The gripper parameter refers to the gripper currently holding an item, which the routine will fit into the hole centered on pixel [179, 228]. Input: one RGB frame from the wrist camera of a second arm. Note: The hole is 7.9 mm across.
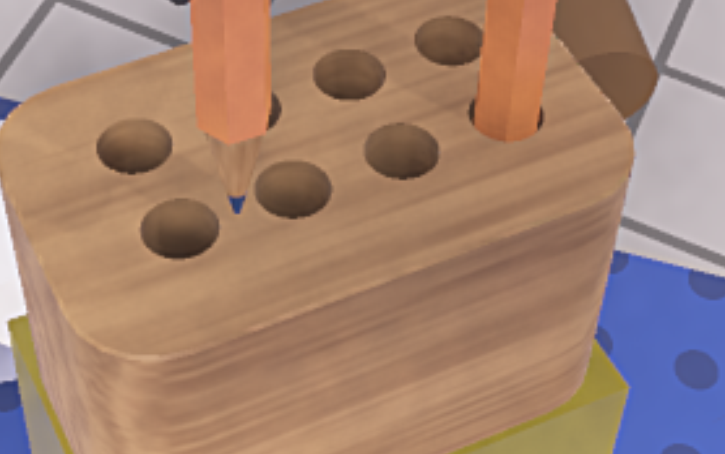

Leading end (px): (237, 211)
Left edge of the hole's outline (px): (139, 231)
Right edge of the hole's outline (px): (219, 225)
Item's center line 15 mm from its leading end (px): (233, 100)
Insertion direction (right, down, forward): [0.00, 0.65, 0.76]
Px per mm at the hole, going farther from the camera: 7.8
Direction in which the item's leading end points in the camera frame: [-0.01, 0.67, 0.74]
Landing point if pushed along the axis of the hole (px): (237, 221)
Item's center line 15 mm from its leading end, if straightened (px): (232, 104)
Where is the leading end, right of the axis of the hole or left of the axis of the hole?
Right
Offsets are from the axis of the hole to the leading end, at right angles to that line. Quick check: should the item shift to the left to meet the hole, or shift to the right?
It should shift to the left.
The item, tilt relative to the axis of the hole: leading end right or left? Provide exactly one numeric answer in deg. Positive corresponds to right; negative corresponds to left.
-1
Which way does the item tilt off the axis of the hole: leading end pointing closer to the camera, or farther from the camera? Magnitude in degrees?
2° closer
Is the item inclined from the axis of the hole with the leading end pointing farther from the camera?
No
